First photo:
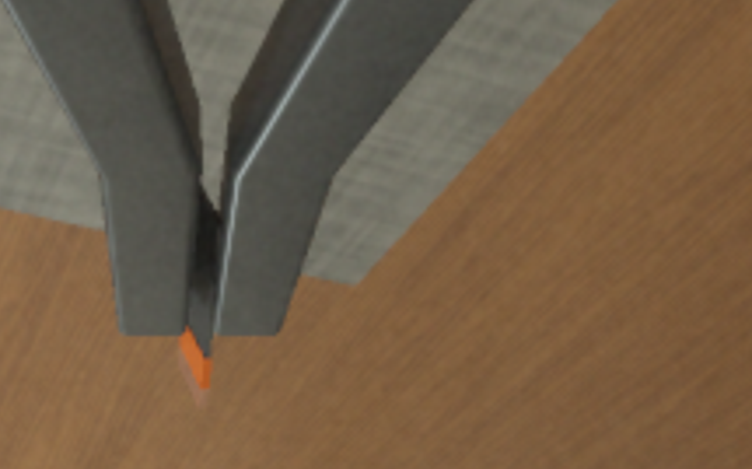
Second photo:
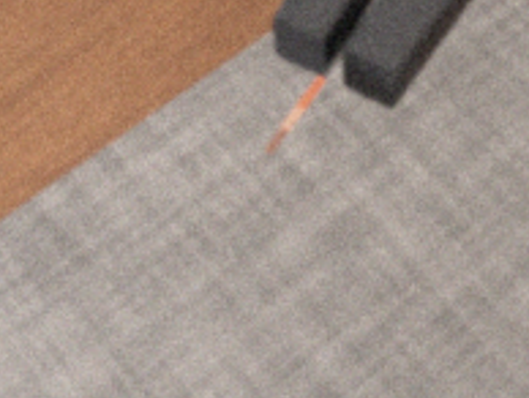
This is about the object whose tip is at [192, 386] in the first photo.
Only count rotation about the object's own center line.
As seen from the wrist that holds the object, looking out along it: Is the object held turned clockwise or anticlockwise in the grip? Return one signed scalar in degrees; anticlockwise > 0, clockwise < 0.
20
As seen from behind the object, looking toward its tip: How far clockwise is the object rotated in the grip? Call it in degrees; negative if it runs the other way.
-20
